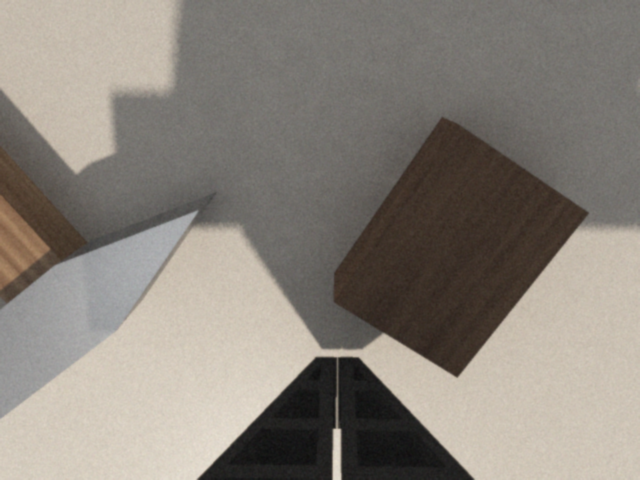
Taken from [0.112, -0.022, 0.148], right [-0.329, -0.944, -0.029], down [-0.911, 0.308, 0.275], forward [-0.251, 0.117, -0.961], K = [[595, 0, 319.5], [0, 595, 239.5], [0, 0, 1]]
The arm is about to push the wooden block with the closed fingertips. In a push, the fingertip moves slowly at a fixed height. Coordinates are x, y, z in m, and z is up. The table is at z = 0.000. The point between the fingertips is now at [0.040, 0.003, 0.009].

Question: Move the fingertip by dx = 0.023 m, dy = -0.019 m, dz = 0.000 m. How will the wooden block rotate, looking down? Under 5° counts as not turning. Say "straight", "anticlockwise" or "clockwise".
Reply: clockwise
